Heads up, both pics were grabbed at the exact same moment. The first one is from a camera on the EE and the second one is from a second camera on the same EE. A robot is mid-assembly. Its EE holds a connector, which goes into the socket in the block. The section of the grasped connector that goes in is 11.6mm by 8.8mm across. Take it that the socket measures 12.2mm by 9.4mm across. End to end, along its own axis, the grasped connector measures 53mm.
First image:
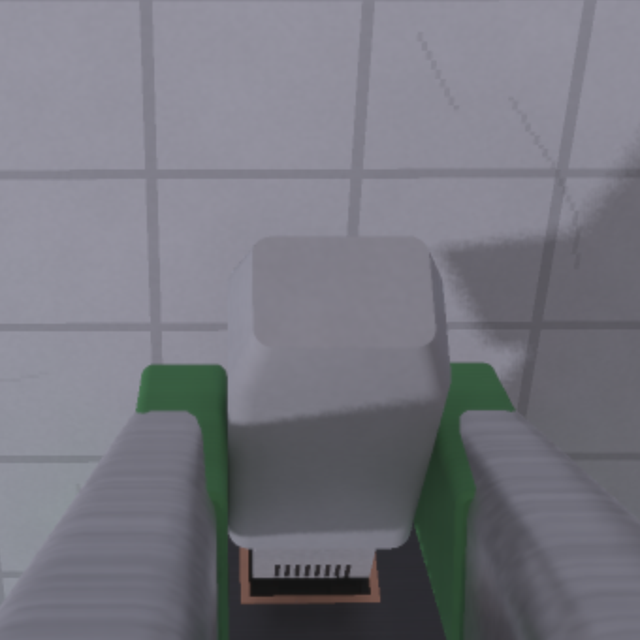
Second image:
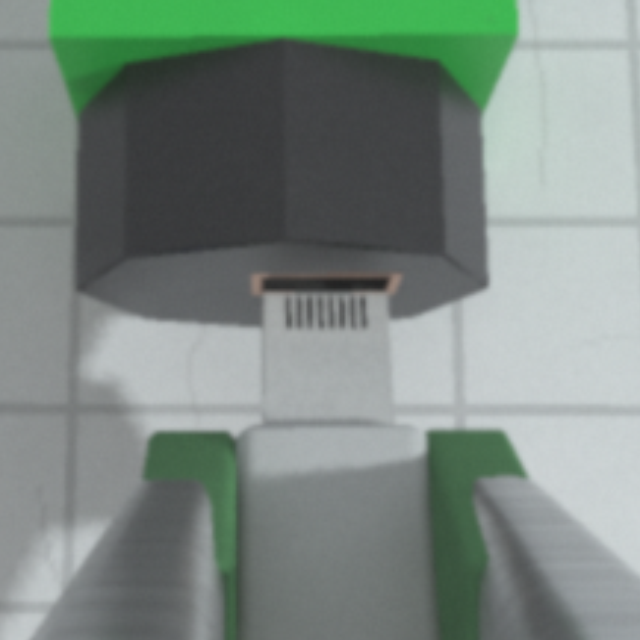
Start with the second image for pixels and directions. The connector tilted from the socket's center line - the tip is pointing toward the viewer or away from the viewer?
Away

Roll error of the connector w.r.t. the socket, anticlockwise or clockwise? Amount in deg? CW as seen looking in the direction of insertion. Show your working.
Across its tip, its midline runs from (262, 309) to (384, 309)
Matched to the socket, that would run from (262, 310) to (384, 309)
So it's rolled about 0°
Answer: 0°

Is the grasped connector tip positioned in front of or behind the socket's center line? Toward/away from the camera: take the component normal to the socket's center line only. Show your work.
The second image: tip at (323, 309), socket at (325, 283)
The first image: tip at (310, 546), socket at (308, 567)
Let g be the gap along the axis, d the offset away from the second image's camera, and s the offset to the right in the second image
s ≈ -0.2 mm
In the second image it looks 2.5 mm out along the axis: 0.98 g + 0.21 d = 2.5
In the first image it looks 2.1 mm out along the axis: 0.63 g + 0.77 d - 0.1 s = 2.1
Solving: g = 2.4 mm, d = 0.7 mm
Answer: Behind

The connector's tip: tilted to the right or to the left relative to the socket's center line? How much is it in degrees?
1° left
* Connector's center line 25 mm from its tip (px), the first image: (322, 446)
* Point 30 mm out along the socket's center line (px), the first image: (317, 352)
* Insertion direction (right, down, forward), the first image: [0.00, 0.80, 0.61]
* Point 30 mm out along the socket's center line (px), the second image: (331, 606)
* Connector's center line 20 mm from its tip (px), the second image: (330, 503)
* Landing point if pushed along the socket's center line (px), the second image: (323, 285)
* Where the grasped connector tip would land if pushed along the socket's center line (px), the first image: (309, 561)

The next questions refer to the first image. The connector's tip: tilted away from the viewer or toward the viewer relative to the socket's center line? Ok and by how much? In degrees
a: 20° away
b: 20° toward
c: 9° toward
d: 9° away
a

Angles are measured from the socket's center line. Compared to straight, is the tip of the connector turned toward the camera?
No
